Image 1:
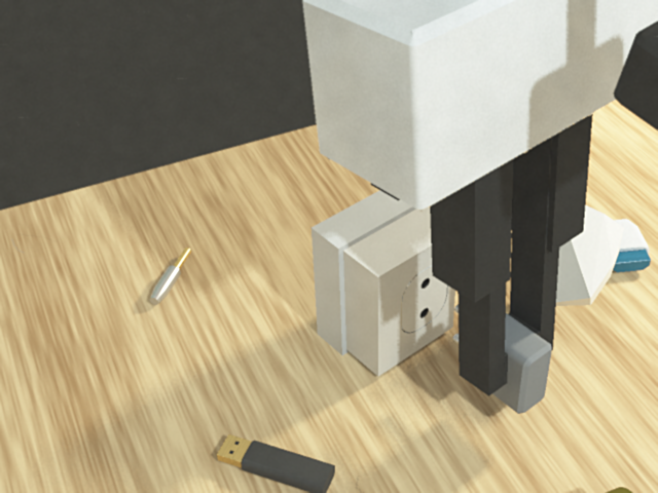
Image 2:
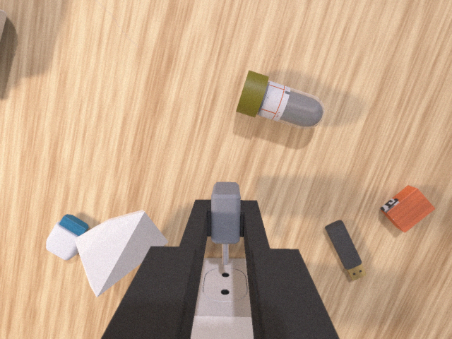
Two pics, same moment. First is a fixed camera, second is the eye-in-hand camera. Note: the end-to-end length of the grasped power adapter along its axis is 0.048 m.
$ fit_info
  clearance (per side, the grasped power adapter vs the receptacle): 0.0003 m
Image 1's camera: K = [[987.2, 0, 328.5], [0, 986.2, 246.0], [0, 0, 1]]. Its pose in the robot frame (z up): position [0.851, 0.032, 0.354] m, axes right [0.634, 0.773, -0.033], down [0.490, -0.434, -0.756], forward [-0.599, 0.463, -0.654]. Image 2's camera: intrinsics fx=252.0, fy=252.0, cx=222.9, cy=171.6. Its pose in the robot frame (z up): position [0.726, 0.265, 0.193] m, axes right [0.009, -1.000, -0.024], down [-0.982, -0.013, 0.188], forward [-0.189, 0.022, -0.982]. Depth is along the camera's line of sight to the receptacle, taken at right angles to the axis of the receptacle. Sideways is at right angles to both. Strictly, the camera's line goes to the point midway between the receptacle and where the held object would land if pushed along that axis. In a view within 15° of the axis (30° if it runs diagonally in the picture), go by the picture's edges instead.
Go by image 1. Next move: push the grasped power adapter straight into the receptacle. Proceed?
Yes. It's lined up and straight, so slide it straight in.
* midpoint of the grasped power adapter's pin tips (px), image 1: [456, 322]
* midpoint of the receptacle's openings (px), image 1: [424, 298]
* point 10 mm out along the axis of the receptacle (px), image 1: [440, 309]
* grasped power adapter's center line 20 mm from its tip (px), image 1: [488, 346]
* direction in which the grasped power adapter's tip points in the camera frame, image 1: [-0.63, -0.48, 0.60]
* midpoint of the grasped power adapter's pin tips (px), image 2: [225, 255]
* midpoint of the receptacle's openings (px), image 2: [225, 283]
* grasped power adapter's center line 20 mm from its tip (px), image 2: [225, 228]
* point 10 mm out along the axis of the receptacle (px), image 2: [225, 269]
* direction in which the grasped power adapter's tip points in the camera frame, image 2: [-0.01, 0.98, 0.20]
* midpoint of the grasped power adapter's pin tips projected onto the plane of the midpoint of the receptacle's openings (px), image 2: [225, 283]
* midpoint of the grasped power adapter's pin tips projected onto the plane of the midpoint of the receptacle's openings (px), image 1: [424, 298]

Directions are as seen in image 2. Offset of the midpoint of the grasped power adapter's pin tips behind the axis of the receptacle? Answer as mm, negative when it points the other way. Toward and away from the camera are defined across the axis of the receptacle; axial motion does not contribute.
0
